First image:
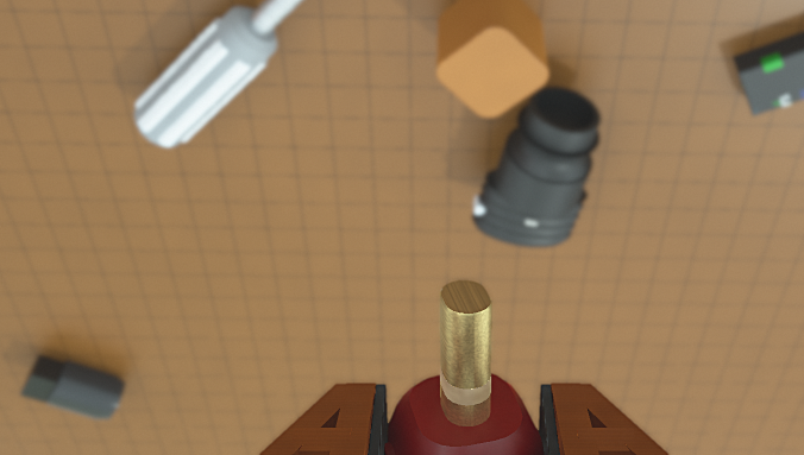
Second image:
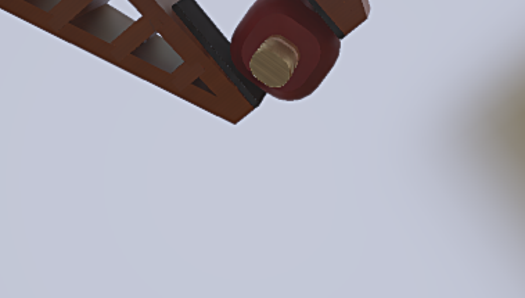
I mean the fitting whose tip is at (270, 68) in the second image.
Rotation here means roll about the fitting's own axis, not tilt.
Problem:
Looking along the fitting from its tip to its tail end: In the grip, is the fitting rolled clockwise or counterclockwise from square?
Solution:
counterclockwise
